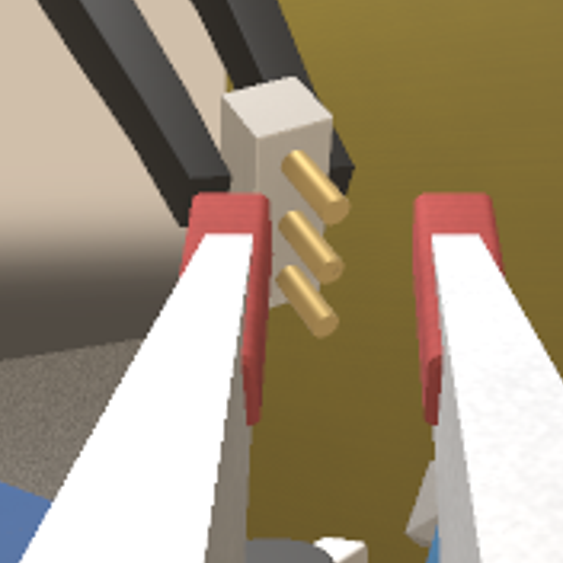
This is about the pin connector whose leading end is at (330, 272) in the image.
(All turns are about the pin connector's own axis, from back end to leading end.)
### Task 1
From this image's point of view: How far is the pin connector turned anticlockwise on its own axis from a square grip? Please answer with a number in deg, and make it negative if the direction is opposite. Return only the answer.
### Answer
+9
